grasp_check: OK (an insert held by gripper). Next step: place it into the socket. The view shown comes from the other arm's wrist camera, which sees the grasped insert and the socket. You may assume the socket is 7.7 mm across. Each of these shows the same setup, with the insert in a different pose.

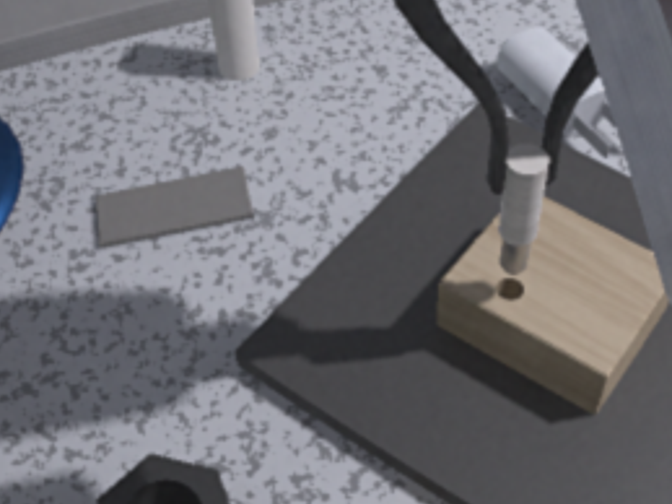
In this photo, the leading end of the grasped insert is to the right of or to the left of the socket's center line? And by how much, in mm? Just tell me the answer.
0.0 mm

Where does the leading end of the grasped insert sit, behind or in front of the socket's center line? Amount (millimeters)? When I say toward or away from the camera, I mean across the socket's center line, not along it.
0.0 mm

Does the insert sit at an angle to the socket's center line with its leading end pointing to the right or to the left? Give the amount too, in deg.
0°

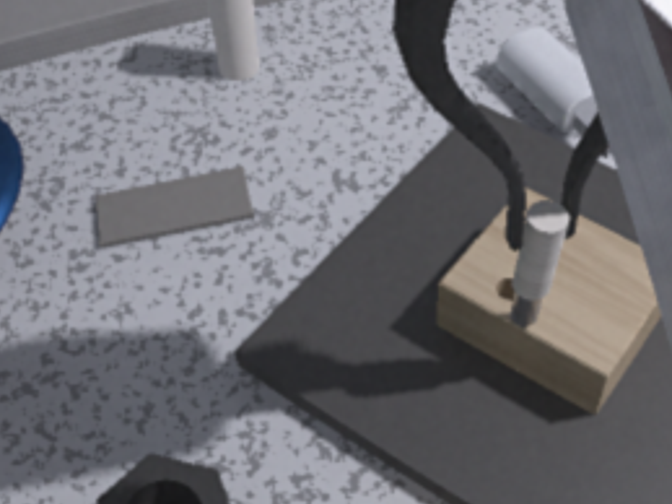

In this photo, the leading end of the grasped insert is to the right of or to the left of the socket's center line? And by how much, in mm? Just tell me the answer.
Right, 4.6 mm

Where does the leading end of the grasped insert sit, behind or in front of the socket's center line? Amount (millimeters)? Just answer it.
In front, 10.1 mm

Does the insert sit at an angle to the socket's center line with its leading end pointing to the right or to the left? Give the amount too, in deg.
Left, 3°

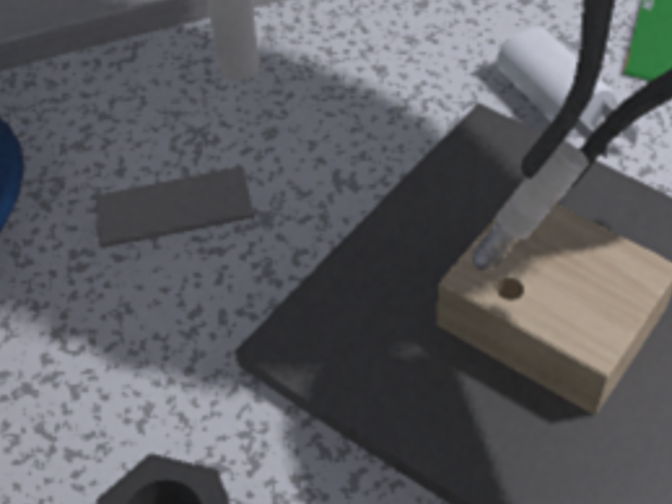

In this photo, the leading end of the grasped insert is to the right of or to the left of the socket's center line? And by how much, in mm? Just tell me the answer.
Left, 8.3 mm

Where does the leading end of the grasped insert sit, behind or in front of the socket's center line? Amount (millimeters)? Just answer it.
Behind, 0.8 mm

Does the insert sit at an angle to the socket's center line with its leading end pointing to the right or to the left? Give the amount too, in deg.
Left, 28°

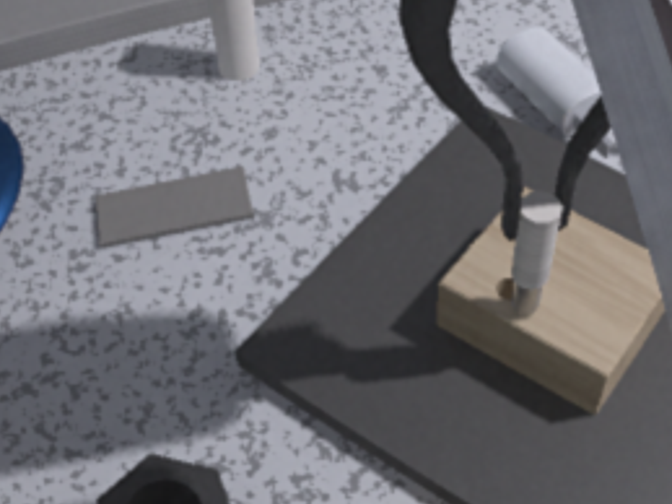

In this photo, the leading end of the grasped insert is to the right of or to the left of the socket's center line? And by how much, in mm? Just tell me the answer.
Right, 4.6 mm

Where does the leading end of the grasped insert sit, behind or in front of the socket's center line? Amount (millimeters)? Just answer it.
In front, 5.5 mm

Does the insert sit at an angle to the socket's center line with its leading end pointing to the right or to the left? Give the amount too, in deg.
0°

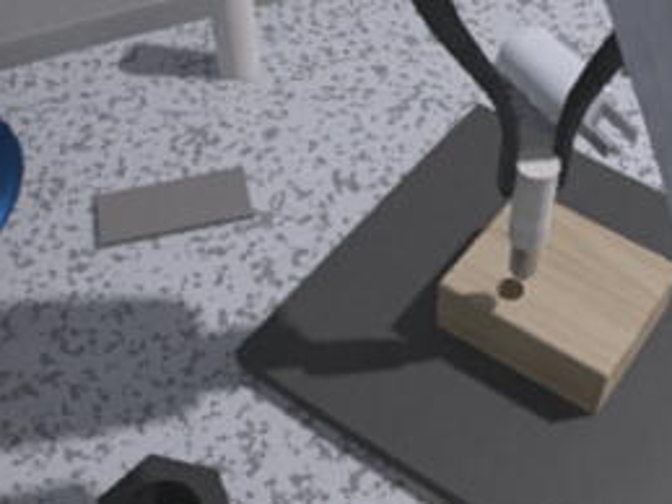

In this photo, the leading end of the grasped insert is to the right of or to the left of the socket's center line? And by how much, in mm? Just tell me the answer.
Right, 2.5 mm

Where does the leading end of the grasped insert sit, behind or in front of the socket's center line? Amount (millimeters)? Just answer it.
In front, 3.1 mm

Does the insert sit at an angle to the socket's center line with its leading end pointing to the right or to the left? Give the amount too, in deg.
0°
